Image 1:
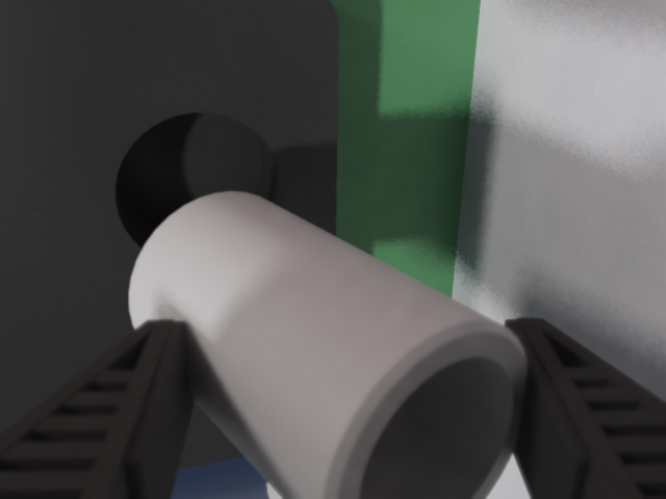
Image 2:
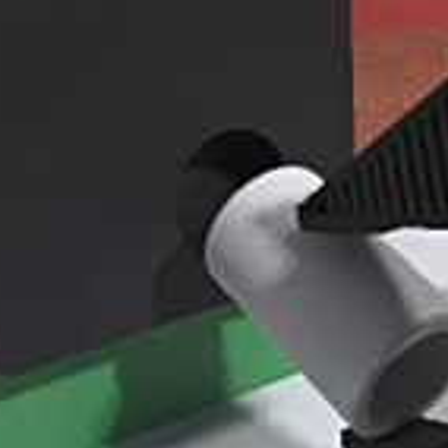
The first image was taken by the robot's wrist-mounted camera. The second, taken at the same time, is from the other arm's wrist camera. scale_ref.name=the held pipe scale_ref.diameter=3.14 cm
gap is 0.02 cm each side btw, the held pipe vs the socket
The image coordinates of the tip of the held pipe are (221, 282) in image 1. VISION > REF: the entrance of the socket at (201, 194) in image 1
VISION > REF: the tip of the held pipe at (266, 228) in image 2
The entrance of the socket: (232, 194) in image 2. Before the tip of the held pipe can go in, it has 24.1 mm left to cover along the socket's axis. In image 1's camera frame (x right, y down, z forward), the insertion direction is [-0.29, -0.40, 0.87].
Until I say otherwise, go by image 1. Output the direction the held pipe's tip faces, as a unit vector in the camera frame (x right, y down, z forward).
[-0.60, -0.33, 0.73]
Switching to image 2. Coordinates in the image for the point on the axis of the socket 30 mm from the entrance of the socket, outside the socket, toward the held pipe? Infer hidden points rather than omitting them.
(309, 229)
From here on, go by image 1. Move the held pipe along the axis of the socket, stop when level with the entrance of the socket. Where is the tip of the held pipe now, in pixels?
(202, 228)
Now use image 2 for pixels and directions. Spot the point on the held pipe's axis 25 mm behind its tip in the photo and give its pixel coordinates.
(335, 297)
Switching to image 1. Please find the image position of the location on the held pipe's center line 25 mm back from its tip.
(306, 349)
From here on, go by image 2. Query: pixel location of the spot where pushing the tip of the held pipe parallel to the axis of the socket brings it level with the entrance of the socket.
(206, 200)
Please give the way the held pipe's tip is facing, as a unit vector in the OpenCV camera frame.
[-0.56, -0.67, 0.50]
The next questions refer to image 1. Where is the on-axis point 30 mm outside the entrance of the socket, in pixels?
(225, 258)
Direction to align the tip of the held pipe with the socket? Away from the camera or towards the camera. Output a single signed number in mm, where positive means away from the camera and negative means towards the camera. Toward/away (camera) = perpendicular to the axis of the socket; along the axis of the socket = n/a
-6.8
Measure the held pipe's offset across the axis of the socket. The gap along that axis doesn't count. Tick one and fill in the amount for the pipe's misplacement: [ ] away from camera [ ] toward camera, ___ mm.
Away from camera, 6.8 mm
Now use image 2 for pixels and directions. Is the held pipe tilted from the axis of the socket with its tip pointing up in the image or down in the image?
up
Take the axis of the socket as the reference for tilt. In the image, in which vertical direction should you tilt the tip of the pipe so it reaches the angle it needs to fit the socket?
Down
